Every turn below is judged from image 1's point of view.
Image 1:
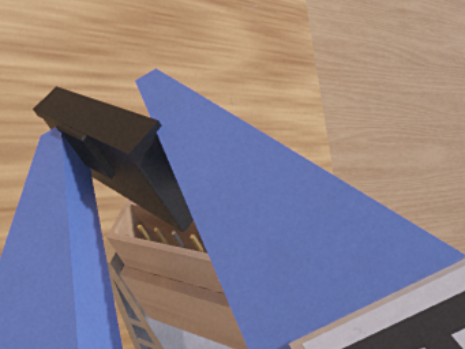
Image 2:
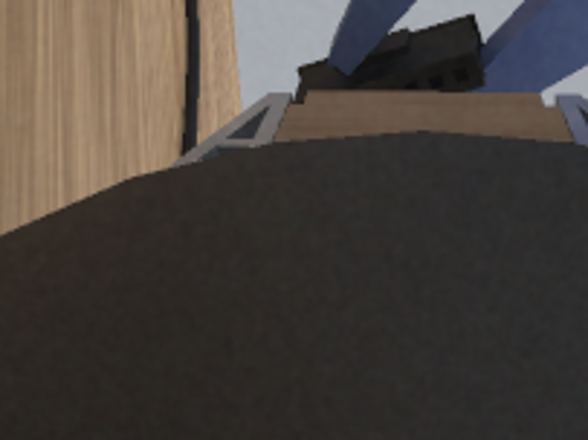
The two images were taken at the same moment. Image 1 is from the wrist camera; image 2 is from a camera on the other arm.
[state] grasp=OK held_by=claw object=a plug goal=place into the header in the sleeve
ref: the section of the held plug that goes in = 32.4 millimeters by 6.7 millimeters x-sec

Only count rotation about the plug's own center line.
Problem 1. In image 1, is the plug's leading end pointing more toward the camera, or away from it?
Away

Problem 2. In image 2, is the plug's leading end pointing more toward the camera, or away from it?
Toward

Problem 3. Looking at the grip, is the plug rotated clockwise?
No

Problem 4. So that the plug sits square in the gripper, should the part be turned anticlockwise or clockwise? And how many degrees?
31° clockwise
